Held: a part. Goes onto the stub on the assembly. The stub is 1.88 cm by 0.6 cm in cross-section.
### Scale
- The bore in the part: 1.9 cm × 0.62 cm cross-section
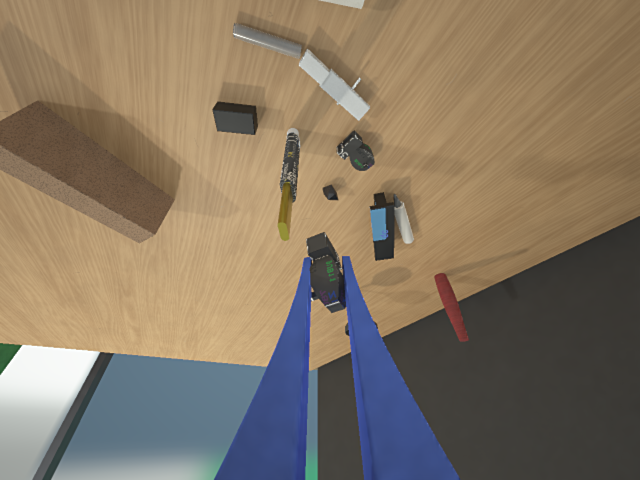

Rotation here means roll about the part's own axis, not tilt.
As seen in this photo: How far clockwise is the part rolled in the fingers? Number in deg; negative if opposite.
-19.6
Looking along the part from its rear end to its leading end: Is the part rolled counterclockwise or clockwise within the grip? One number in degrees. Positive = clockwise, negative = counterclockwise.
-19.6
